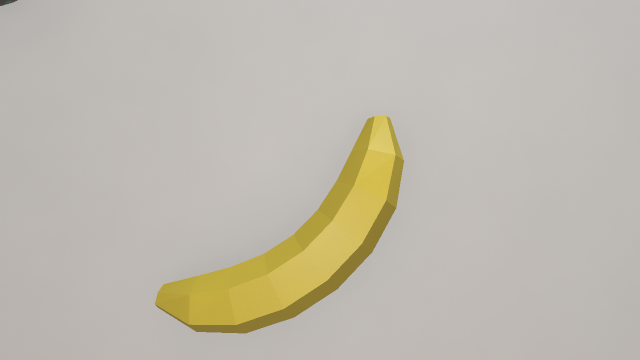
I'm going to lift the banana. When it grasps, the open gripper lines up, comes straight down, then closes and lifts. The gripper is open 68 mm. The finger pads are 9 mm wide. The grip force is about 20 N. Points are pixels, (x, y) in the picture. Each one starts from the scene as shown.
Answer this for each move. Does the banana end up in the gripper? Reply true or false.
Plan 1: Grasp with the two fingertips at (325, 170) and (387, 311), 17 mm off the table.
false
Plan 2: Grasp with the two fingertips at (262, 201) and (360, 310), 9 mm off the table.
true
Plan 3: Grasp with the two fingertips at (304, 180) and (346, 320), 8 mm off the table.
true
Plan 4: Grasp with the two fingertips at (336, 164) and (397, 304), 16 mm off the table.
false
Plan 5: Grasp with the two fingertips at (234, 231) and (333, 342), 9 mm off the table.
true
